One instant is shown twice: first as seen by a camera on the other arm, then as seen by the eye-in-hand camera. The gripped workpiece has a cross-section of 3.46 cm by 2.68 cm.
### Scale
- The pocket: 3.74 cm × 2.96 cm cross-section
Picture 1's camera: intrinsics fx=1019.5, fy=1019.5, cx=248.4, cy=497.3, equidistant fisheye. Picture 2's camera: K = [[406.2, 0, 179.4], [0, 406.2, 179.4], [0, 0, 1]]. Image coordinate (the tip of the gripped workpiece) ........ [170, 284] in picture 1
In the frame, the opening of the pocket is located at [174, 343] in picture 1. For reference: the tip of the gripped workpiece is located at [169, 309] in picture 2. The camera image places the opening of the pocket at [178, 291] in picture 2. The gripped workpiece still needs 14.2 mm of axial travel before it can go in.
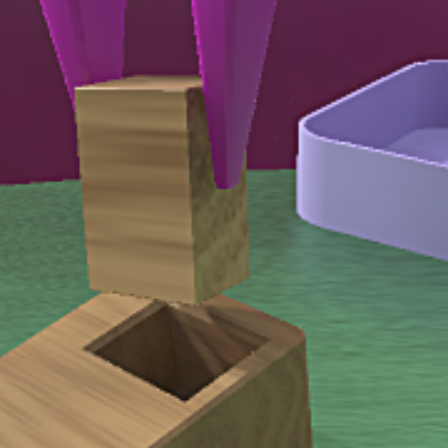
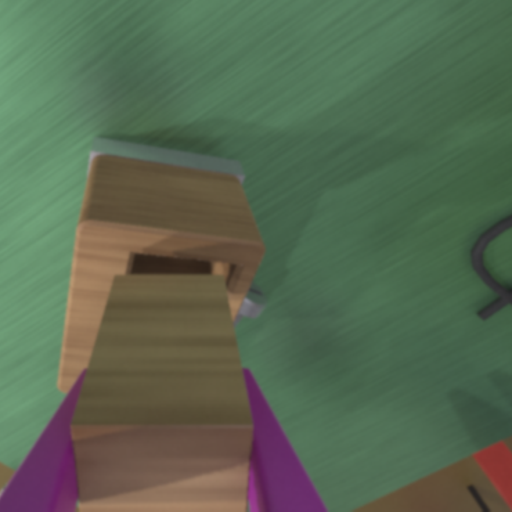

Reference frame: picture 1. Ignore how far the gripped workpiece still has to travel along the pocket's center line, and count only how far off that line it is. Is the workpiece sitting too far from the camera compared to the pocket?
Yes
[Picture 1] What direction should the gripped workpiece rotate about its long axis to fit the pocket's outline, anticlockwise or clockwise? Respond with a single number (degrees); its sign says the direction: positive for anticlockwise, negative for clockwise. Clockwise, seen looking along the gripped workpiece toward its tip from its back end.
-12.4
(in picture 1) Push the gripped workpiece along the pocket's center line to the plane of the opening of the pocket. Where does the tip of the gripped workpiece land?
[177, 326]
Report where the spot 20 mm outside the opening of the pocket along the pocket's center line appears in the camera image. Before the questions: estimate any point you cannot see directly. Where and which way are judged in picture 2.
[182, 338]
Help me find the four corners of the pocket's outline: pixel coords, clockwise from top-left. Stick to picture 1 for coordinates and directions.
[90, 347], [166, 298], [260, 340], [184, 396]
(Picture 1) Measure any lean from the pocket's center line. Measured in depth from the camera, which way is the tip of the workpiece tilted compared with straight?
Toward the camera
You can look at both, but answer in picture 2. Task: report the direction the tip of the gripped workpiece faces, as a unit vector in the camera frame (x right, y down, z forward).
[0.00, -0.30, 0.95]
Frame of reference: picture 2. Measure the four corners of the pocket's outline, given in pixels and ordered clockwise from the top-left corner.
[134, 256], [238, 268], [215, 322], [121, 313]
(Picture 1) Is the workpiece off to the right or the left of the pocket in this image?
The right
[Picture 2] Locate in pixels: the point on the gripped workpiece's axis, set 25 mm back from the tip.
[167, 365]
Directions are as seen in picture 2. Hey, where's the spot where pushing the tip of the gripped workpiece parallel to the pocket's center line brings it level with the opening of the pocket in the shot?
[167, 277]
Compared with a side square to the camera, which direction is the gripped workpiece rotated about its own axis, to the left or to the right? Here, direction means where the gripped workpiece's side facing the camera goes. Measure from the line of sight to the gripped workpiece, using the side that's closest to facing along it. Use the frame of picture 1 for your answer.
Left
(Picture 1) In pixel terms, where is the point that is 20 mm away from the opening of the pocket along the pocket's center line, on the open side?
[164, 283]
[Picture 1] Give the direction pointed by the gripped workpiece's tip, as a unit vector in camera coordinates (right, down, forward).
[0.03, 0.87, 0.49]
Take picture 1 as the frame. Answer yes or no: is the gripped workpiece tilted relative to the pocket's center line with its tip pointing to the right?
No
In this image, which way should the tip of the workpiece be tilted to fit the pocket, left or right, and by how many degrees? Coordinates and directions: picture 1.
Right, 5.7 degrees
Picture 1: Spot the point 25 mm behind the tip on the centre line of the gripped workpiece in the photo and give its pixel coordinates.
[165, 195]
